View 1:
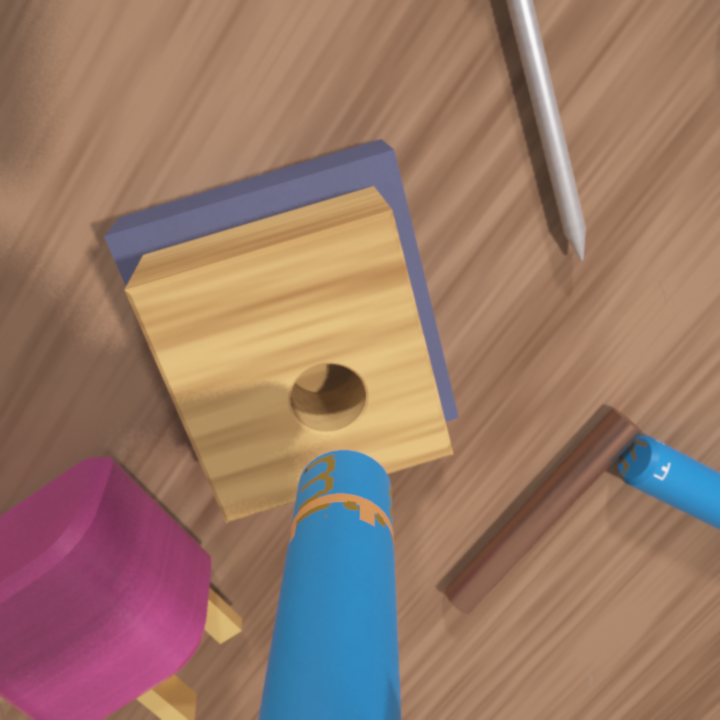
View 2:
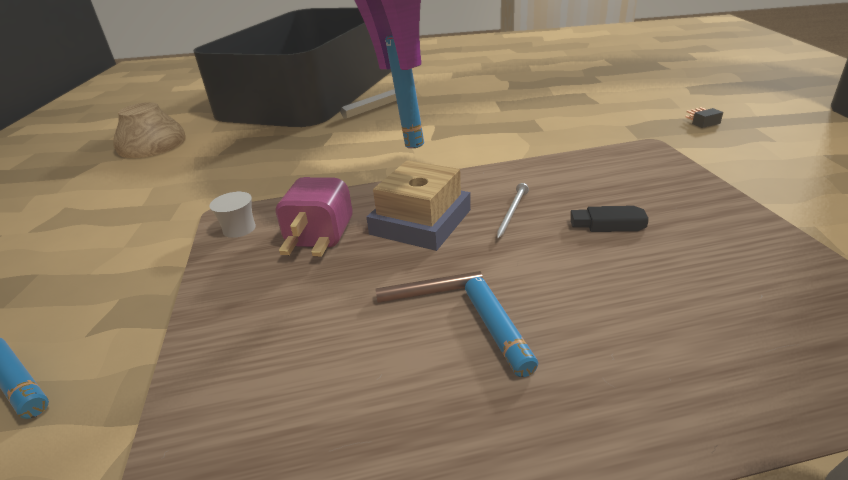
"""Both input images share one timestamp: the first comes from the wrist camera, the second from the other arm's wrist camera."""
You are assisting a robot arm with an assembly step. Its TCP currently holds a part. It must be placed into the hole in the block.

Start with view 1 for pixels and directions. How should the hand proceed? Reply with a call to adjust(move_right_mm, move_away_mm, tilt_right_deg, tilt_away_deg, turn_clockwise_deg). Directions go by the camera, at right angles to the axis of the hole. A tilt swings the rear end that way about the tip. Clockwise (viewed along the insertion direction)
adjust(0.0, -0.1, 8, 2, 0)
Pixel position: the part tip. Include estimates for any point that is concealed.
[344, 485]
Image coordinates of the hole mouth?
[328, 399]
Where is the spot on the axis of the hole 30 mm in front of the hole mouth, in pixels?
[348, 503]
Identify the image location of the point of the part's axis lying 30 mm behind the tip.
[334, 654]
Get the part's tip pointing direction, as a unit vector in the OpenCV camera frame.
[0.02, -0.39, 0.92]
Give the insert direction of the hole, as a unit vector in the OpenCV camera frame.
[-0.13, -0.40, 0.91]
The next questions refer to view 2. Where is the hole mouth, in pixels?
[418, 181]
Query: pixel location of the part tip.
[415, 145]
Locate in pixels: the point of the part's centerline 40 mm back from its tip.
[403, 82]
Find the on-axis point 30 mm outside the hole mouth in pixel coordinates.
[414, 139]
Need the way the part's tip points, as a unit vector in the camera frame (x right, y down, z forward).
[0.16, 0.87, 0.46]
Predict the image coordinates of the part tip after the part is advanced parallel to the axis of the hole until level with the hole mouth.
[418, 181]
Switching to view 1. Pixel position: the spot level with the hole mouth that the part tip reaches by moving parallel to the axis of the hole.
[328, 399]
